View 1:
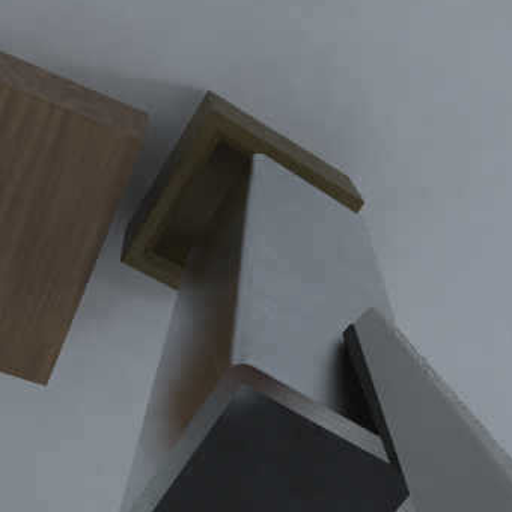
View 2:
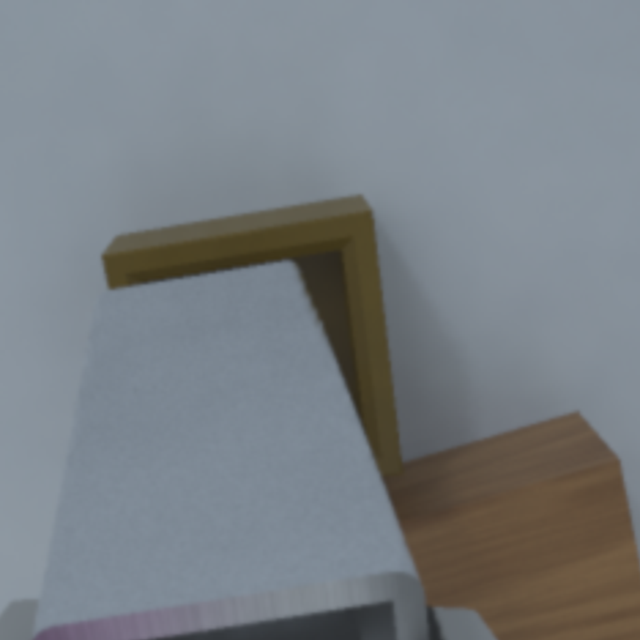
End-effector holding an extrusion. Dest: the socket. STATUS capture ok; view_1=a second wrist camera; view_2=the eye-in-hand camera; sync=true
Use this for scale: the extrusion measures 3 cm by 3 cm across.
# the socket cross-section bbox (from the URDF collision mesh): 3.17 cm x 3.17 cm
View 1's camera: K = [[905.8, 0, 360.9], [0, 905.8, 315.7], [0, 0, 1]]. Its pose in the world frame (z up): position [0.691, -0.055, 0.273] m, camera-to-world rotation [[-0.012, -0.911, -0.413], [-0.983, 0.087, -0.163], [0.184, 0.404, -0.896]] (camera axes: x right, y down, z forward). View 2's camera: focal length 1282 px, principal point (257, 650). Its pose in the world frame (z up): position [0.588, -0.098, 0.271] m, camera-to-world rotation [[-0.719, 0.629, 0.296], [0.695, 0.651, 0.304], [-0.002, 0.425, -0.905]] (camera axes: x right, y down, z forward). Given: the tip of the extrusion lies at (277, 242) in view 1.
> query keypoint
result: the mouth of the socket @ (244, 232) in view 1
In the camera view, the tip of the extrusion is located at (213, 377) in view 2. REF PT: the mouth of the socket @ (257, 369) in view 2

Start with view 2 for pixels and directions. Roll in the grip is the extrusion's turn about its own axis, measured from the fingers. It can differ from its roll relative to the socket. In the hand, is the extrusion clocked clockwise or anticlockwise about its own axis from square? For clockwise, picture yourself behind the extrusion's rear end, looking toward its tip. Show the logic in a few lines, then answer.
Across its tip, its midline runs from (112, 394) to (313, 361)
Square in the fingers, that would run from (110, 377) to (314, 378)
So it's rolled about 10° anticlockwise
So: Anticlockwise

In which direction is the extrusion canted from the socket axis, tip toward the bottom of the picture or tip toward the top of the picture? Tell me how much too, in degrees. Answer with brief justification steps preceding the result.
Tip at (213, 377)
50 mm back along its center line: (227, 514)
If it were straight, that would be at (198, 481)
The difference has a component of 33.6 px toward the bottom of the picture
At about 8.47 px/mm, that's 33.6 / 8.47 = 4.0 mm
Its rear end leans asin(4.0 / 50) = 5° that way, so its tip points toward the top of the picture
So: Up, 5 degrees

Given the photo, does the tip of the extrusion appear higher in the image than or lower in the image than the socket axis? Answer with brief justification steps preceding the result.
Tip at (213, 377), socket at (257, 369)
Gap along the axis ≈ 16.9 mm
Pushed straight in, it lands at (216, 353)
Its miss has a component of 15.9 px toward the top of the picture
Scale that way ≈ 6.27 px/mm
Offset = 15.9 / 6.27 = 2.5 mm
So: Higher

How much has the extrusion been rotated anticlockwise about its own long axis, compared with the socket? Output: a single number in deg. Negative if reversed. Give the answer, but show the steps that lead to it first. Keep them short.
Across its tip, its midline runs from (112, 394) to (313, 361)
Matched to the socket, that would run from (113, 395) to (313, 360)
So it's rolled about 1° clockwise
So: -1

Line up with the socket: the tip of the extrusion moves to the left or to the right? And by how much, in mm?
Right, 6.5 mm

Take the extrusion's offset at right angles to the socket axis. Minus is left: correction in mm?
6.5 mm

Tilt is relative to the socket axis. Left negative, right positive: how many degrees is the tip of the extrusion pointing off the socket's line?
-4°

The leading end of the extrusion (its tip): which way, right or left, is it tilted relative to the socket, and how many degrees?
Left, 4°
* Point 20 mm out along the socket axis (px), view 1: (250, 261)
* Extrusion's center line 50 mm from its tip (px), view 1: (277, 337)
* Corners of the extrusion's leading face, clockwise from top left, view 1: (255, 149), (371, 223), (297, 327), (183, 260)
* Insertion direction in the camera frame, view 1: [-0.18, -0.40, 0.90]
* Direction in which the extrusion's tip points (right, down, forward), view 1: [-0.08, -0.40, 0.91]
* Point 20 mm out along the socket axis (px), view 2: (257, 400)
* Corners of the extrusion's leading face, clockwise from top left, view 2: (91, 293), (300, 258), (325, 456), (132, 487)
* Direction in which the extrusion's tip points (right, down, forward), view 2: [-0.06, -0.49, 0.87]
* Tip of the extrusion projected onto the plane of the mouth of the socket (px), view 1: (270, 218)

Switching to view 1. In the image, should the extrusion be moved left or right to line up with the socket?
Left

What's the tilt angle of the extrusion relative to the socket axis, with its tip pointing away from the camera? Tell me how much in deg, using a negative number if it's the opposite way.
2

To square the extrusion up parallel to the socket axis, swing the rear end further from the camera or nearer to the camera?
Further
